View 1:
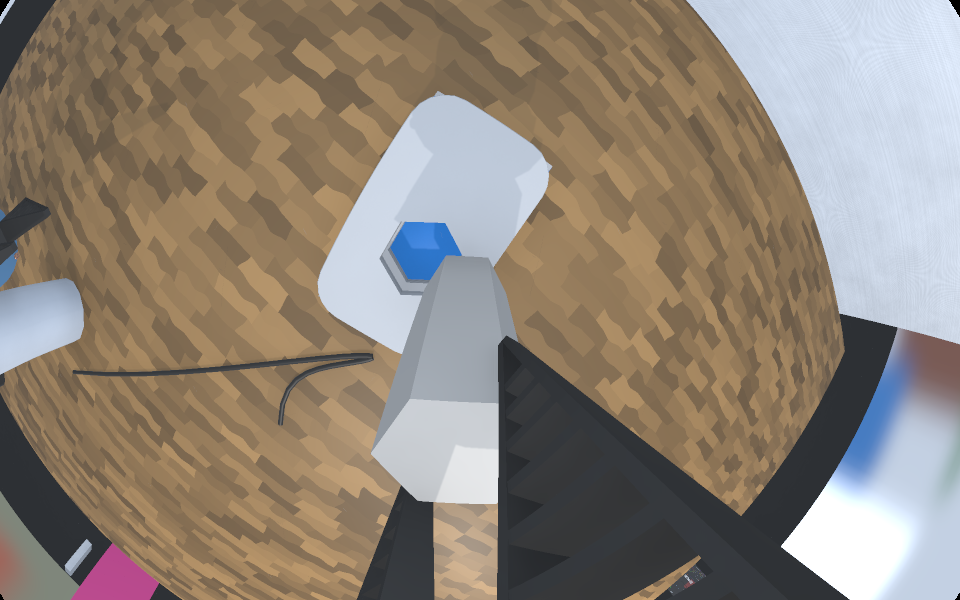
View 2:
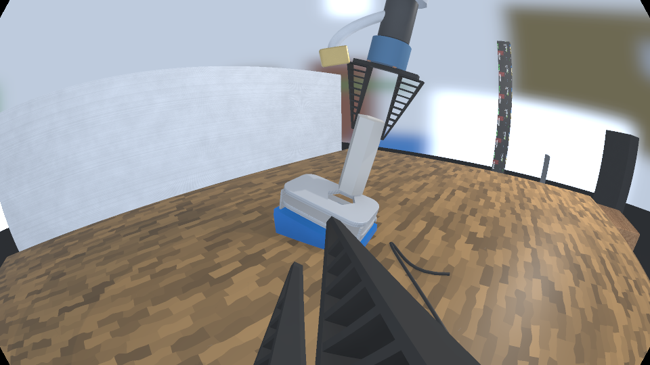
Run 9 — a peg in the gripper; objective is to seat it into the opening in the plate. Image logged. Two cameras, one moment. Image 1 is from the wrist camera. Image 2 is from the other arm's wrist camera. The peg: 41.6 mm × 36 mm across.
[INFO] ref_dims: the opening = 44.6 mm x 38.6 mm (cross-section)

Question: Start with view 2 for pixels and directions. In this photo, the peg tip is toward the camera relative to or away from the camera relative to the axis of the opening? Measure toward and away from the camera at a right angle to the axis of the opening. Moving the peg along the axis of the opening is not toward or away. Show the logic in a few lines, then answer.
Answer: View 2: leading end at [350, 188], opening at [341, 196]
View 1: leading end at [465, 290], opening at [421, 259]
Let g be the gap along the axis, d the offset away from view 2's camera, and s the offset to the right in view 2
s ≈ 9.8 mm
In view 2 it looks 15.2 mm out along the axis: 0.88 g + 0.47 d - 0.01 s = 15.2
In view 1 it looks 26.6 mm across the axis (right is positive): 0.98 d + 0.22 s = 26.6
Solving: g = 4.1 mm, d = 24.9 mm
Answer: away

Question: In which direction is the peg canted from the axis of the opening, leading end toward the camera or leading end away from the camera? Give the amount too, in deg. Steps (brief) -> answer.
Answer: If it were straight, the peg would be seen about 64° from end-on
It's seen about 63° from end-on
Its tail end leans 64 - 63 = 1° toward the camera, so its leading end points away from the camera
Answer: away, 1 degree

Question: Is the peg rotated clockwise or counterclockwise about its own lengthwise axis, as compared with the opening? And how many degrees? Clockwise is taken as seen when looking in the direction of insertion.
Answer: 0 degrees

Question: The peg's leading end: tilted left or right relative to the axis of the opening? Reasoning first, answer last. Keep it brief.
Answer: Leading end at [350, 188]
50 mm back along its center line: [359, 159]
If it were straight, that would be at [358, 158]
The difference has a component of 1.6 px right
At about 0.7 px/mm, that's 1.6 / 0.7 = 2.3 mm
Its tail end leans asin(2.3 / 50) = 3° that way, so its leading end points left
Answer: left

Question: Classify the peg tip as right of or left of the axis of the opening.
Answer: right

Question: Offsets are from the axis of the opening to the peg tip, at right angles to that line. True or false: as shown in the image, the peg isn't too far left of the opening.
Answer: True
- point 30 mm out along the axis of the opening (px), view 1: [414, 276]
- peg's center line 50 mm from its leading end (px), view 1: [463, 336]
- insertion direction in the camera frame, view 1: [-0.05, -0.35, 0.93]
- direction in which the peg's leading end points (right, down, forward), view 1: [-0.02, -0.39, 0.92]
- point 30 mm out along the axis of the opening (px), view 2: [345, 178]
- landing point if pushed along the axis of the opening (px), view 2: [349, 190]
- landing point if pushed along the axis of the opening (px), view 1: [465, 288]

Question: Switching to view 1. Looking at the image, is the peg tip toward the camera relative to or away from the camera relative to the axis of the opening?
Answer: away

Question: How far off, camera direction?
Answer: 11.2 mm too far from the camera.
